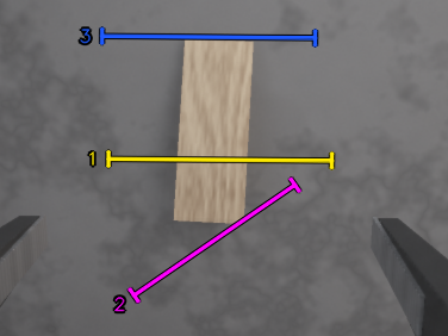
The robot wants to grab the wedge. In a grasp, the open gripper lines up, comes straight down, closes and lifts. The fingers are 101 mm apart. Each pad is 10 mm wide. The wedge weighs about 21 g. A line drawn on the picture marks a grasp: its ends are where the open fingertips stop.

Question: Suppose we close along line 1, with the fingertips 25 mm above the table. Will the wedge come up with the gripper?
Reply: No.
